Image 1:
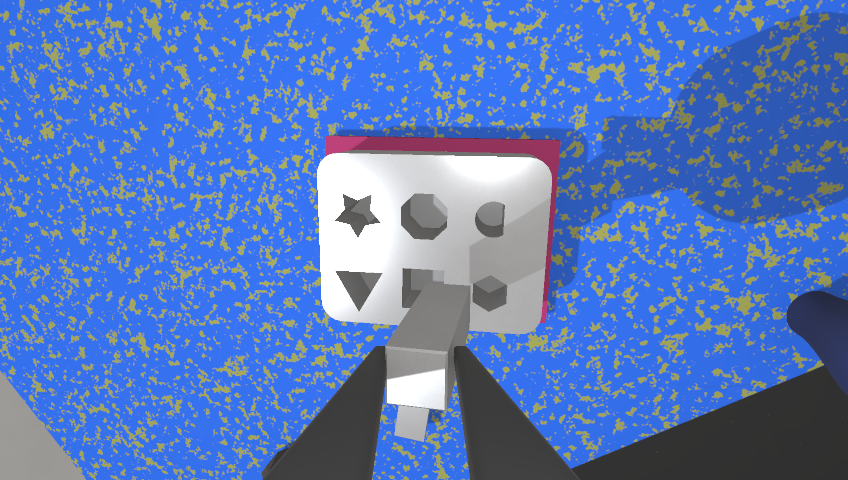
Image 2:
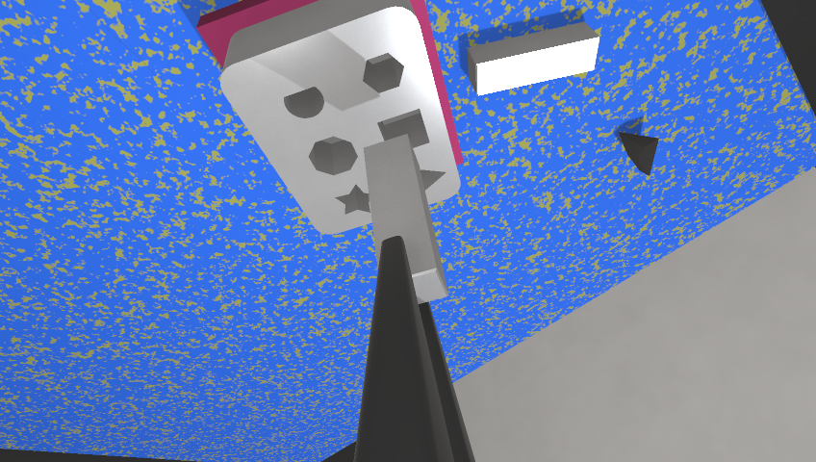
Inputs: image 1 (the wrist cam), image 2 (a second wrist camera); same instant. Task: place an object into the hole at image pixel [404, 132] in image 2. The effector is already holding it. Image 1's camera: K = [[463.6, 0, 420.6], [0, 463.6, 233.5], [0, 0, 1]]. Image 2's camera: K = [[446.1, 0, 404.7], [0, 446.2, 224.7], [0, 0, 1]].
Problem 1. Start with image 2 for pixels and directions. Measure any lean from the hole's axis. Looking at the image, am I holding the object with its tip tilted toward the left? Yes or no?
No

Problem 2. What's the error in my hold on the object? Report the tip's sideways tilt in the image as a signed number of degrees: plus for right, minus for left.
2°

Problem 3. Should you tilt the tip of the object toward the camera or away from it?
away

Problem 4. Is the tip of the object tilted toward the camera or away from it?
toward

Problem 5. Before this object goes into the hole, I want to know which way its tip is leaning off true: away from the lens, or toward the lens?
Toward the lens

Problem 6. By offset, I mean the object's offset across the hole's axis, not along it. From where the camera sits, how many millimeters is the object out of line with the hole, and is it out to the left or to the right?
8.2 mm, to the left

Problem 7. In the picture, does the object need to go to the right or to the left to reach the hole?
It needs to go to the right.

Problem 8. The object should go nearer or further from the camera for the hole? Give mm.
Further, 15.8 mm.
